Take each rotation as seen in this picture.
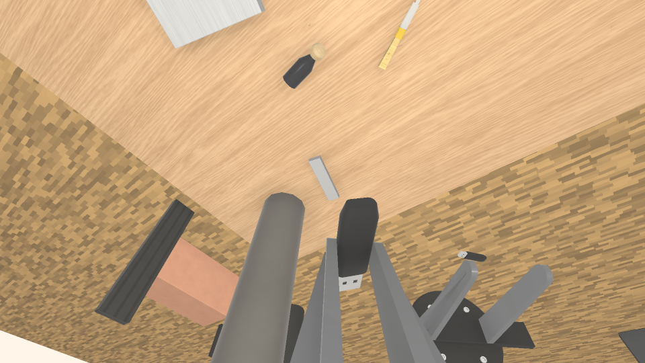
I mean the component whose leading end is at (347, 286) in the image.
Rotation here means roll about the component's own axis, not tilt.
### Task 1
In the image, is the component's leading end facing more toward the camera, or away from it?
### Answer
Away
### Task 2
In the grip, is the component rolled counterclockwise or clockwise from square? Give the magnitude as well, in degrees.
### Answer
Counterclockwise, 18°
